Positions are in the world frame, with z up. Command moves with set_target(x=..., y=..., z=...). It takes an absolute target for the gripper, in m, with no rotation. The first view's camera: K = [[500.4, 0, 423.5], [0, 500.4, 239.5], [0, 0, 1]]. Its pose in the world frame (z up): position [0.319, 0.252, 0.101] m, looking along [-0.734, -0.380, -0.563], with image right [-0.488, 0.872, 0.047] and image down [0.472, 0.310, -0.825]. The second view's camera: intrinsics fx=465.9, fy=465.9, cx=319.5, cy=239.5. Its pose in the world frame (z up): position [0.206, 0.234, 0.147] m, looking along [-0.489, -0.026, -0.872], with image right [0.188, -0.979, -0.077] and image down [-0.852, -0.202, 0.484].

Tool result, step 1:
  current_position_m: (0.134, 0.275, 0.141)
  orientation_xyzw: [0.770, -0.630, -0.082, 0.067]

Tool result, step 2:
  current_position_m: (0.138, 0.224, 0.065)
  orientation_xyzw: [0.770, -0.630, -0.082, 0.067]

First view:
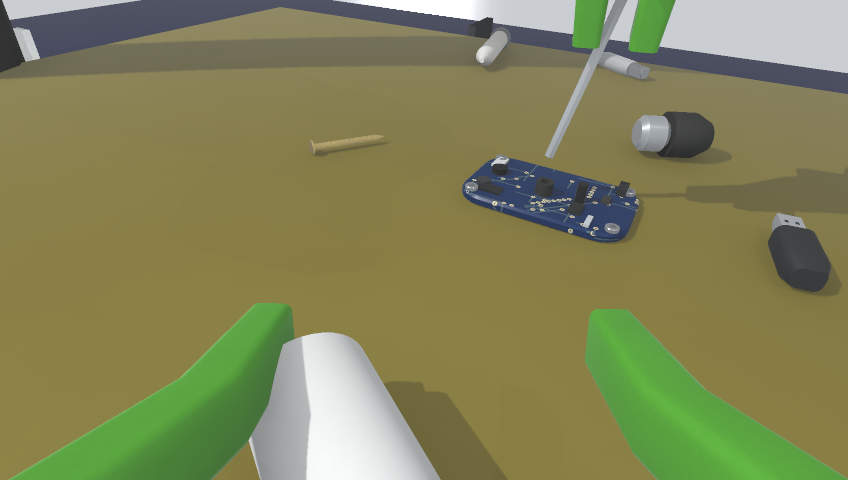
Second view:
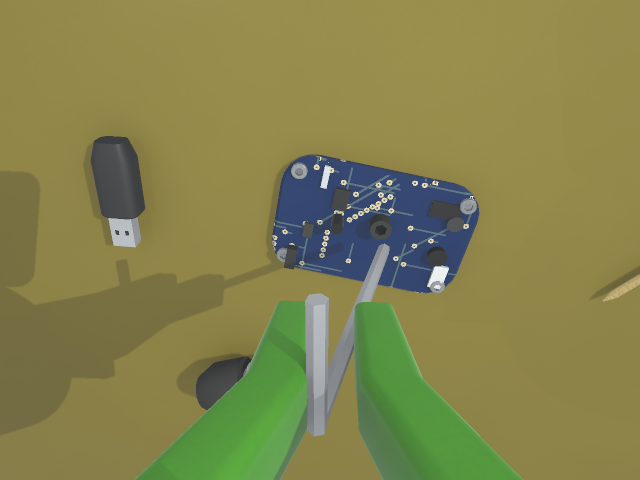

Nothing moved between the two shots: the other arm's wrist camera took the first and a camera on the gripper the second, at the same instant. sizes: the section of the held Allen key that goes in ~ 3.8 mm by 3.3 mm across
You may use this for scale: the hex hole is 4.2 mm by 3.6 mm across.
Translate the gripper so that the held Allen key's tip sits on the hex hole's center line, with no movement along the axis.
set_target(x=0.139, y=0.225, z=0.065)
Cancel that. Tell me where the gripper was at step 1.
(0.134, 0.275, 0.141)
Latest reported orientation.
[0.770, -0.630, -0.082, 0.067]
